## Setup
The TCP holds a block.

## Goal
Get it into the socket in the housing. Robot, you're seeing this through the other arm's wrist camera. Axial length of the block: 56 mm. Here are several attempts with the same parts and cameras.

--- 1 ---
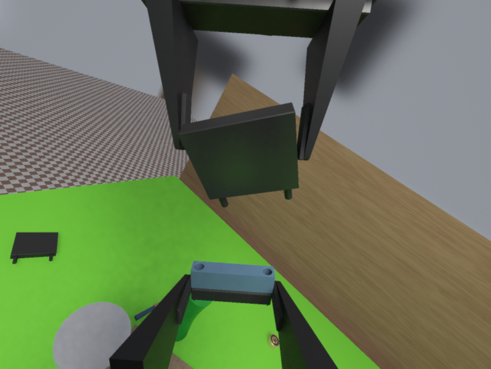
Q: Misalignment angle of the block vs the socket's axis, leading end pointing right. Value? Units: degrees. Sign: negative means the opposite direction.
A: +15
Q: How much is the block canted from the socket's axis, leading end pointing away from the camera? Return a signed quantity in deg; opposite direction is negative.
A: +23
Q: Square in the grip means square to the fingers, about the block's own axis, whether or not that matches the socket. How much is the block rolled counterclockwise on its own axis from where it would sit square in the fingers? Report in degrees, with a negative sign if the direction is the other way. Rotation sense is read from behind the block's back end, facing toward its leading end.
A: +3

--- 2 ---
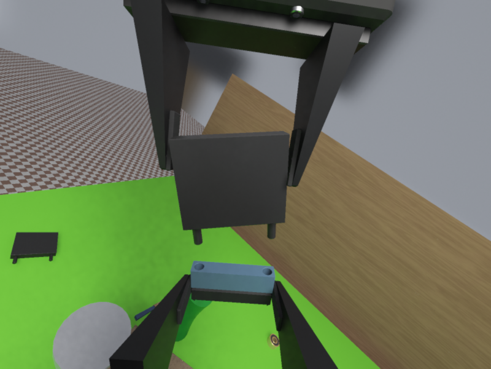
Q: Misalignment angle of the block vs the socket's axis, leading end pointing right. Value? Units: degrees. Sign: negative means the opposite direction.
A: +6
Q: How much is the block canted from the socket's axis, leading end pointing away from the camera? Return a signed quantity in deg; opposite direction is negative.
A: -1
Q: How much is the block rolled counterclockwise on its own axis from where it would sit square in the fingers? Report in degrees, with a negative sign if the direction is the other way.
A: +6

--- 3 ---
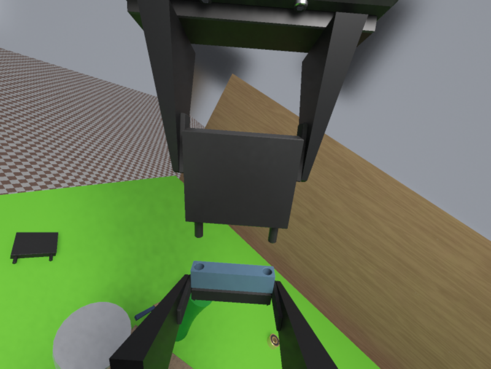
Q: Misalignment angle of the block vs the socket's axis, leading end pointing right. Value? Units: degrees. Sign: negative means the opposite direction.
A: 0
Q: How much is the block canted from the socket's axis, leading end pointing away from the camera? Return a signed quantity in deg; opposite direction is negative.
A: 0
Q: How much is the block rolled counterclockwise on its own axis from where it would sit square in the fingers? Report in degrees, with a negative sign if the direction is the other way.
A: 0

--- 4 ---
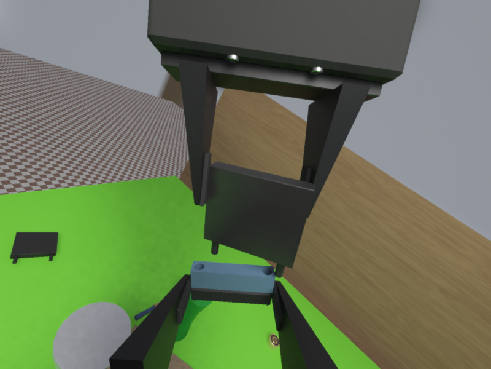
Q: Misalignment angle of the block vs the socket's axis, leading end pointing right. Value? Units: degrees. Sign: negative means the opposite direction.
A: -3
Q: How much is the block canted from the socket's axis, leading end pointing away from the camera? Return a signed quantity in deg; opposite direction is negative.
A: 0
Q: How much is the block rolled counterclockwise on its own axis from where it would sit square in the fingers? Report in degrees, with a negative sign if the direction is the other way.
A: -18

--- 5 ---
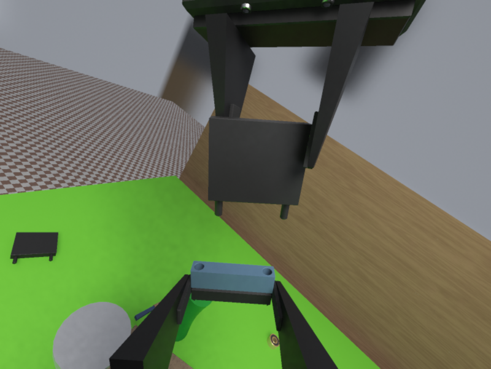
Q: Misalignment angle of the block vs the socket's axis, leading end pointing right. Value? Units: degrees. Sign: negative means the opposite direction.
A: 0
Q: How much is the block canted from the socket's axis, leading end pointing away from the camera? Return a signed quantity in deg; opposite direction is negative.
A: 0
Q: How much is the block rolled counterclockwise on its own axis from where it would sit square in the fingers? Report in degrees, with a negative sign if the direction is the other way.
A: +25

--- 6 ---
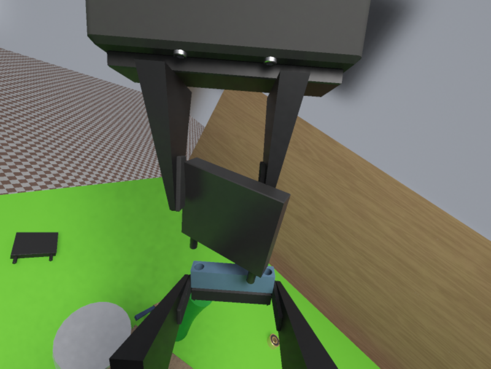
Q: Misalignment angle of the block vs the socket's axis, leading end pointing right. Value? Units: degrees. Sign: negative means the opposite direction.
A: -5
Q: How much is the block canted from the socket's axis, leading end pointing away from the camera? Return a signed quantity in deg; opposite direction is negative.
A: +6
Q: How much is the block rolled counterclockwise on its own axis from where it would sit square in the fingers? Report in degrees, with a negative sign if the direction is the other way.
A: -28

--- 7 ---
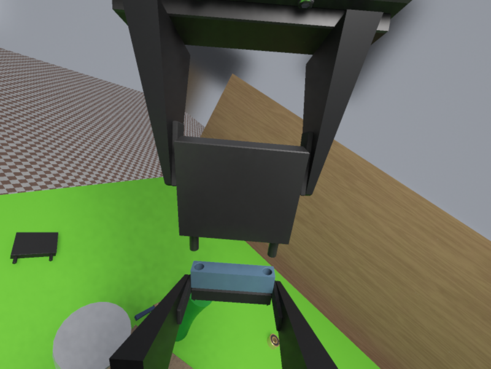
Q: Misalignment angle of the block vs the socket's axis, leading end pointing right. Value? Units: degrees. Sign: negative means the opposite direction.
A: -1
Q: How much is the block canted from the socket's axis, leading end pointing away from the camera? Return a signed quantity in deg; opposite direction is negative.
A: +3
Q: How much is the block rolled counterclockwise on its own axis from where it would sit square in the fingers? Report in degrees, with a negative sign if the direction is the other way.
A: 0

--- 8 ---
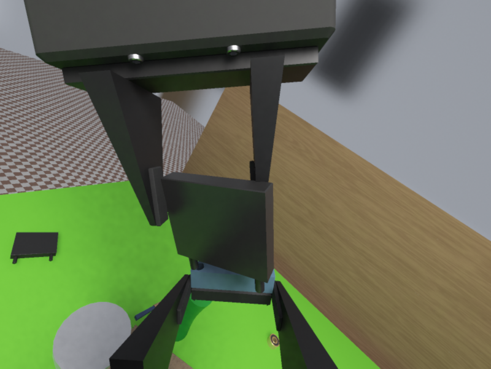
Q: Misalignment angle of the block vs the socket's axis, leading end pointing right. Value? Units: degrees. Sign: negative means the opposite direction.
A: +8
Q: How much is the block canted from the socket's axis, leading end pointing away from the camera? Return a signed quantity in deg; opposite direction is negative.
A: +1
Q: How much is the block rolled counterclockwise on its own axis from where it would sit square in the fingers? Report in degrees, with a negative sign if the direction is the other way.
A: -24
